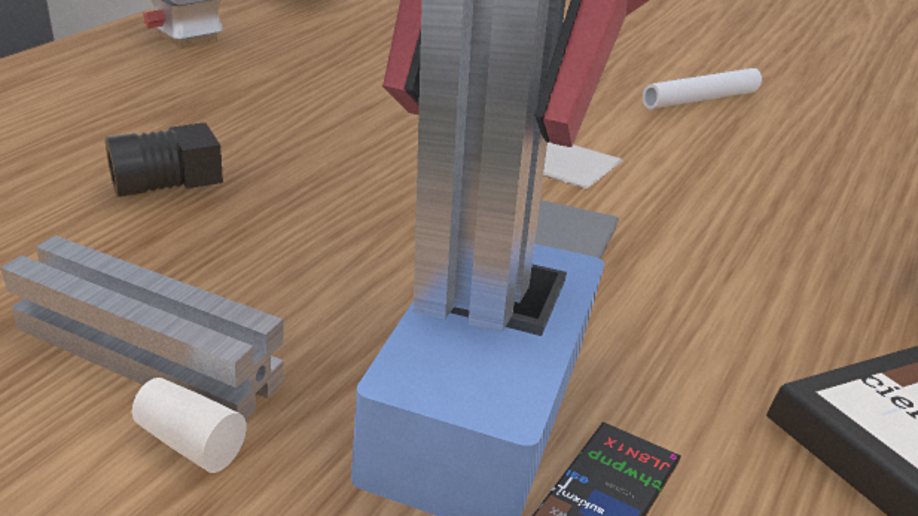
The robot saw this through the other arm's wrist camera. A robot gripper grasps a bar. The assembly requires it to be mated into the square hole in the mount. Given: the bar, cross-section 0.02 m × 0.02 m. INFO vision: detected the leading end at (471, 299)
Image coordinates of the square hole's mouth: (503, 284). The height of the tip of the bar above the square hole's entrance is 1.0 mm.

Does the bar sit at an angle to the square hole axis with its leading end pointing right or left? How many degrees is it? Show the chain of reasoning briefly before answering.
Leading end at (471, 299)
50 mm back along its center line: (490, 70)
If it were straight, that would be at (509, 73)
The difference has a component of 20.1 px left
At about 5.51 px/mm, that's 20.1 / 5.51 = 3.6 mm
Its tail end leans asin(3.6 / 50) = 4° that way, so its leading end points right
Answer: 4 degrees right
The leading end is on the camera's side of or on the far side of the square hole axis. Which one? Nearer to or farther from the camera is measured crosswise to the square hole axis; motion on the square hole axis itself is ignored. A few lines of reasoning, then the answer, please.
Leading end at (471, 299), square hole at (503, 284)
Gap along the axis ≈ 1.0 mm
Pushed straight in, it lands at (471, 303)
Its miss has a component of 23.3 px towards the camera
Scale that way ≈ 2.38 px/mm
Offset = 23.3 / 2.38 = 9.8 mm
Answer: Camera's side
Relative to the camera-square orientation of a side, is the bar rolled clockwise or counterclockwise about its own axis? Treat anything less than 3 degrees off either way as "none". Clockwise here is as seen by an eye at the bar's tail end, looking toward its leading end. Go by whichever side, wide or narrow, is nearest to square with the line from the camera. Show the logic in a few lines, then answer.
Across its leading end, its midline runs from (429, 290) to (516, 308)
Square to the camera, that would run from (426, 297) to (518, 301)
So it's rolled about 16° clockwise
Answer: Clockwise
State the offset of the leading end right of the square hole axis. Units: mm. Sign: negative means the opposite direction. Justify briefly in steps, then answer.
Leading end at (471, 299), square hole at (503, 284)
Gap along the axis ≈ 1.0 mm
Pushed straight in, it lands at (471, 303)
Its miss has a component of 28.3 px left
Scale that way ≈ 4.49 px/mm
Offset = 28.3 / 4.49 = 6.3 mm
Answer: -6.3
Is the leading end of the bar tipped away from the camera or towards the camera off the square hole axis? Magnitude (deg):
1 degree towards
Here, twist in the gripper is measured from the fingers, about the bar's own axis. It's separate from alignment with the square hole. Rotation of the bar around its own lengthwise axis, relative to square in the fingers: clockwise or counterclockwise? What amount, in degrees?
3 degrees clockwise
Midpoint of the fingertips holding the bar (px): (480, 117)
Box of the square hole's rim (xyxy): [446, 253, 558, 319]
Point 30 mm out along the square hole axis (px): (527, 162)
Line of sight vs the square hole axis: 58 degrees
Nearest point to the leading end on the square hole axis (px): (504, 280)
